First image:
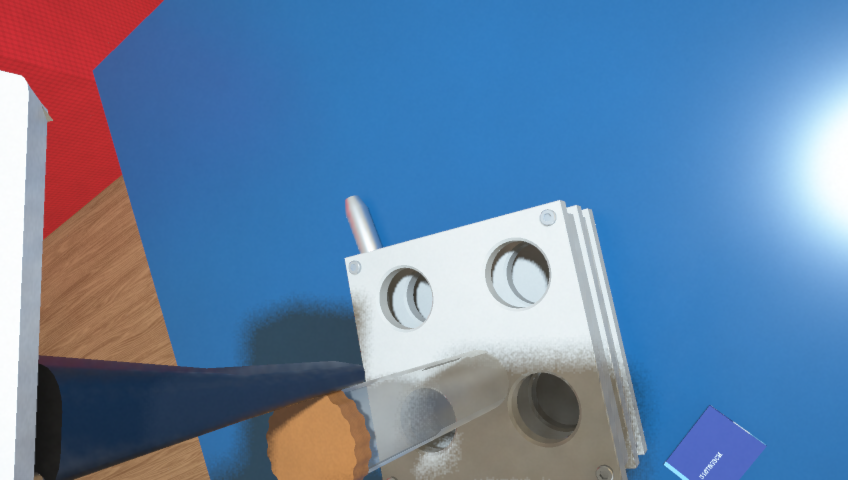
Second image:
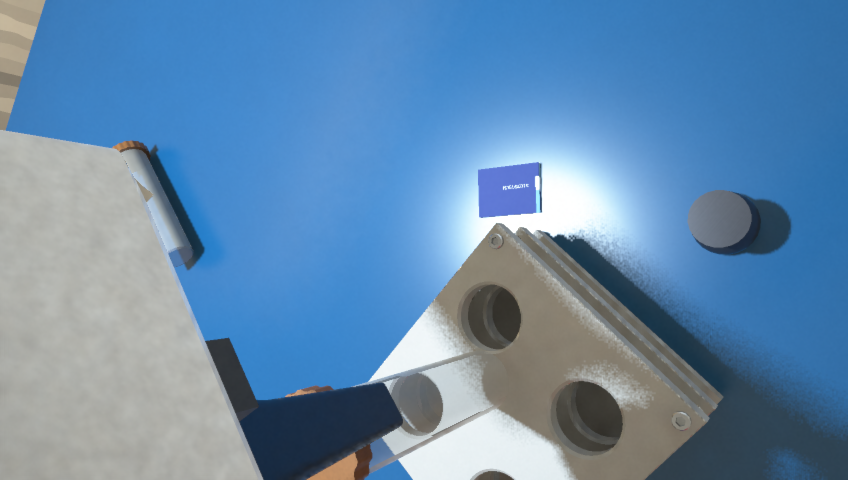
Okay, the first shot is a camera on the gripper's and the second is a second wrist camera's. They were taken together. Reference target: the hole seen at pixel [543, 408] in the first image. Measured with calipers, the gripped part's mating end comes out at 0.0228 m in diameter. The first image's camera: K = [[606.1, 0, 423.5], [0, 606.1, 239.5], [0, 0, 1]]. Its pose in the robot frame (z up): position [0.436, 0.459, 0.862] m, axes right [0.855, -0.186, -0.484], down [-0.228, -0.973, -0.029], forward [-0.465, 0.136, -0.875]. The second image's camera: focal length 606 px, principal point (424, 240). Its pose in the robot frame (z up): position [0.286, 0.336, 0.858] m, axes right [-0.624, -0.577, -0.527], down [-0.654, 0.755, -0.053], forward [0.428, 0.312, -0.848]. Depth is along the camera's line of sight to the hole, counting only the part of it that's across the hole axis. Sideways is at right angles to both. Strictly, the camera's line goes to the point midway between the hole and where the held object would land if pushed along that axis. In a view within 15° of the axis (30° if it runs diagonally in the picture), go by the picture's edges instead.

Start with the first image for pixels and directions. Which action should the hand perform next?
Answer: Move the gripped part 19.8 mm toward the bottom of the picture and 11.6 mm to the near side. Then push it straight in.
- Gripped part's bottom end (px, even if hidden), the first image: (481, 379)
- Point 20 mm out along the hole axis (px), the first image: (525, 420)
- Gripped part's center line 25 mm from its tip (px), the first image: (450, 392)
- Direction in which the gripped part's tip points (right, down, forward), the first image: [0.51, 0.03, 0.86]
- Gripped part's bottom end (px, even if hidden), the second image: (482, 380)
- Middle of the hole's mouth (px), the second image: (488, 317)
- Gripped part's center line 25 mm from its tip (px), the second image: (450, 392)
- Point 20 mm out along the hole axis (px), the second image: (465, 320)
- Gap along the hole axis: 11.8 mm
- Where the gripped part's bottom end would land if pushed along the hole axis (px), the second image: (495, 376)
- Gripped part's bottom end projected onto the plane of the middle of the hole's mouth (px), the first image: (493, 374)
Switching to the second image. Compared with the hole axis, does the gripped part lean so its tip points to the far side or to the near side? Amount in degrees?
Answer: 1 degree to the far side
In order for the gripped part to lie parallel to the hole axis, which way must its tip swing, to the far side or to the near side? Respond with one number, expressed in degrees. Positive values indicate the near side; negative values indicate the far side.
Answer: 1
